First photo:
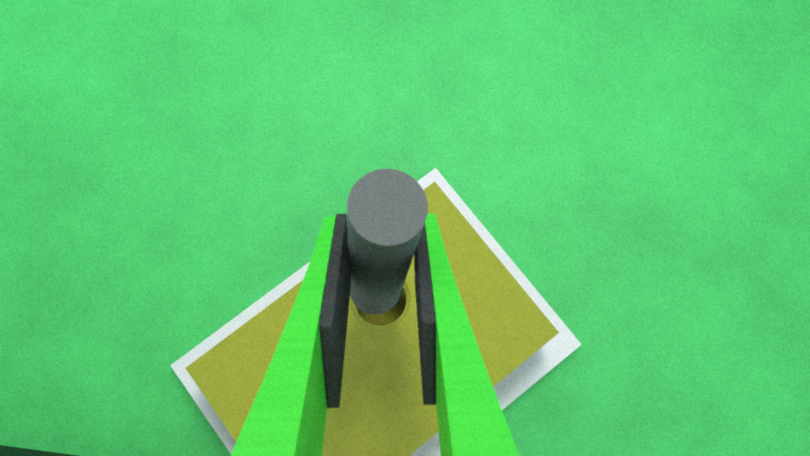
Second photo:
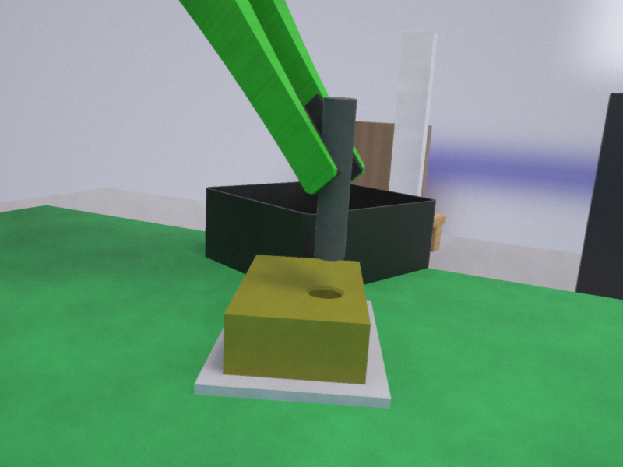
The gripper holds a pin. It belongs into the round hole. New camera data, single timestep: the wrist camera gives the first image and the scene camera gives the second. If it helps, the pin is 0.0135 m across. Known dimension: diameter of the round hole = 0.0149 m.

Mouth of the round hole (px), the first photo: (380, 298)
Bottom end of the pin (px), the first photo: (375, 288)
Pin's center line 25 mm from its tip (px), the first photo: (378, 266)
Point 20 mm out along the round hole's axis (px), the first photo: (377, 288)
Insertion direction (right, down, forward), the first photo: [0.00, 0.23, 0.97]
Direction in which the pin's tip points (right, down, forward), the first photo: [-0.07, 0.29, 0.95]
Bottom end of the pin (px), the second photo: (329, 255)
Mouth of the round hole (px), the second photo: (325, 292)
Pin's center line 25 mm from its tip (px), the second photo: (333, 200)
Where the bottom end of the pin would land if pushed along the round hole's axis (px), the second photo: (327, 291)
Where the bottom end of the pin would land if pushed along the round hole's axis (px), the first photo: (377, 297)
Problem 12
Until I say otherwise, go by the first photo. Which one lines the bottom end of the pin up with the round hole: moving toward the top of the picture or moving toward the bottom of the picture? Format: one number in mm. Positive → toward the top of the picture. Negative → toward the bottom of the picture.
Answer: 0
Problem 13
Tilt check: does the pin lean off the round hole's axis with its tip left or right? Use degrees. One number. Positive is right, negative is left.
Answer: -4.0
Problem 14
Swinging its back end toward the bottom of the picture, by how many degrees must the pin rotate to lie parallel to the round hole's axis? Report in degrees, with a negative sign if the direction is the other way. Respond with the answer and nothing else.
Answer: 3.2
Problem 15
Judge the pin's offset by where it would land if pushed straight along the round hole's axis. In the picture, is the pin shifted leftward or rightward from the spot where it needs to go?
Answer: It's shifted leftward.
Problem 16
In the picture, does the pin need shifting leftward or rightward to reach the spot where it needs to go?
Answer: It needs shifting rightward.
